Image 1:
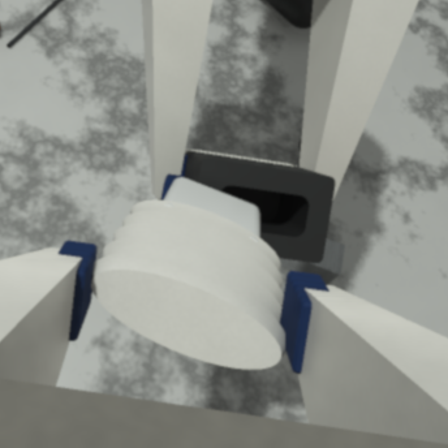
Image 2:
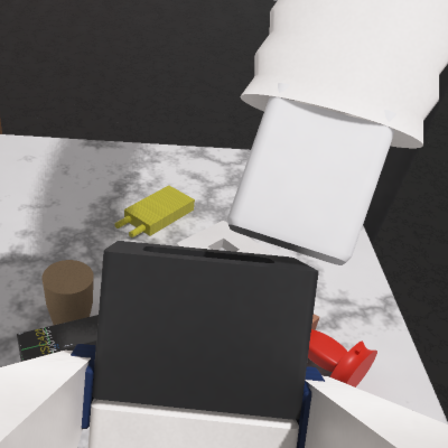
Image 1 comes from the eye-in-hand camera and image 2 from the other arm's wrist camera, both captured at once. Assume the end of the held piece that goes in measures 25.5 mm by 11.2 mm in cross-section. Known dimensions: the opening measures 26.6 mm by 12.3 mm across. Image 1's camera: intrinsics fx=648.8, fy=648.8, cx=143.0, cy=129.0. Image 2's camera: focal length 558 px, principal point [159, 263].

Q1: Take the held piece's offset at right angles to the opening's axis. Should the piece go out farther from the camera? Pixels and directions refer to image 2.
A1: No
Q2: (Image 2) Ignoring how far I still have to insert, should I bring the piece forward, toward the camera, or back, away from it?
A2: I should bring it forward.
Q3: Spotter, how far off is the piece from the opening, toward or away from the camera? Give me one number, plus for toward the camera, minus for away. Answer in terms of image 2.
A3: -2.7 mm
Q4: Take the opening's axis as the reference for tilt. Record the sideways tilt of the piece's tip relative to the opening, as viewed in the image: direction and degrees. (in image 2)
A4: Left, 13°
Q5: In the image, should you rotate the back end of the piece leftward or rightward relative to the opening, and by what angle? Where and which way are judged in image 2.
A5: Leftward, 13°
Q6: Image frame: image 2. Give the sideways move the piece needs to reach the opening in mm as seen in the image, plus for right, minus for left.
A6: -15.4 mm
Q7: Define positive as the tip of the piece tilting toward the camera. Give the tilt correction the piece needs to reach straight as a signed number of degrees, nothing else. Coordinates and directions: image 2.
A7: -11
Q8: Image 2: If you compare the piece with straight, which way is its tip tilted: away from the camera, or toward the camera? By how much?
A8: Toward the camera, 11 degrees
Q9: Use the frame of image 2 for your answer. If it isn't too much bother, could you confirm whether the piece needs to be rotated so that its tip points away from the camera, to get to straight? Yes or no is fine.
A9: Yes
